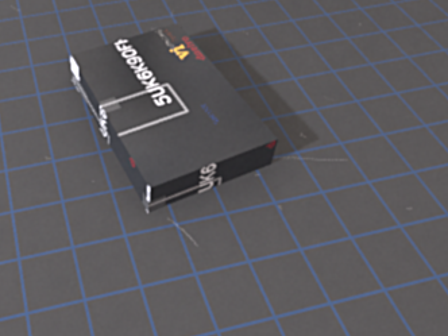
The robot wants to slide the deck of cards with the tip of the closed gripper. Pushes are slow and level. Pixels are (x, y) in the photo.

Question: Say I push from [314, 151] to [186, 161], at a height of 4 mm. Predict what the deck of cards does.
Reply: It slides, and turns clockwise by about 35° (seen from above).

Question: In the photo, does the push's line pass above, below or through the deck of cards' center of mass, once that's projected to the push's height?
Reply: Below it

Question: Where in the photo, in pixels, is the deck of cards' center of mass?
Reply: [164, 106]
